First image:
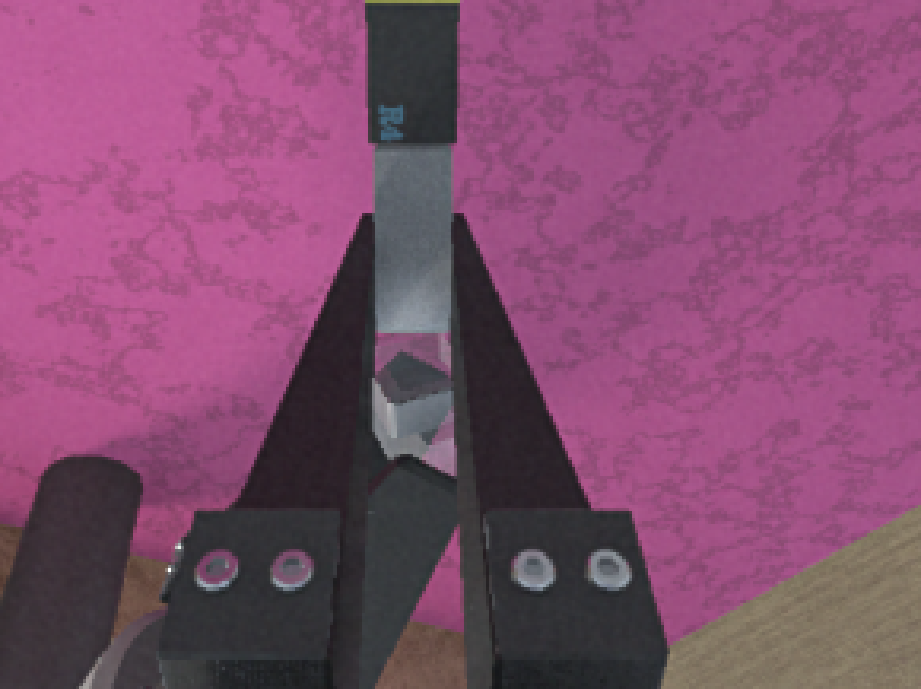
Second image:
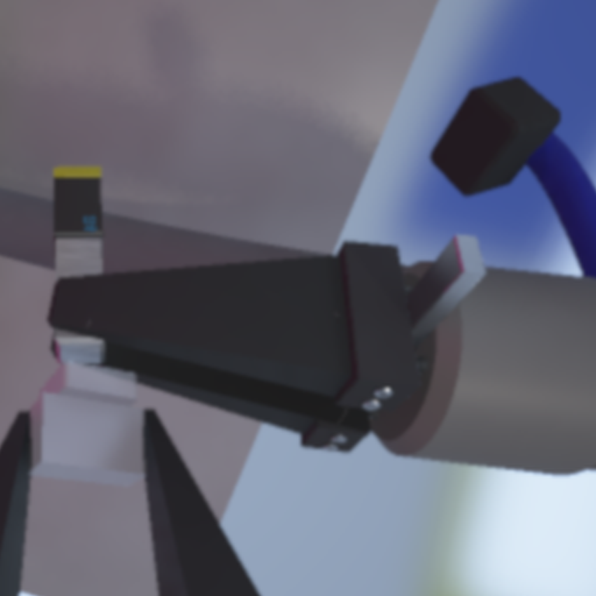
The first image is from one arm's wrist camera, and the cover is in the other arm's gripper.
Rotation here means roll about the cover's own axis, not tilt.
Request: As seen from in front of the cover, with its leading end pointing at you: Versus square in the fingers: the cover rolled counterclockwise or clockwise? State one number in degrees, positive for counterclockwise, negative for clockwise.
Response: 23
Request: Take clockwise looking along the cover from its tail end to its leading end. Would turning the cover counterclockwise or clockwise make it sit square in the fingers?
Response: counterclockwise
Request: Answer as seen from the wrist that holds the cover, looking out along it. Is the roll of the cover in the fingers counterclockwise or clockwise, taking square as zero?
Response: clockwise
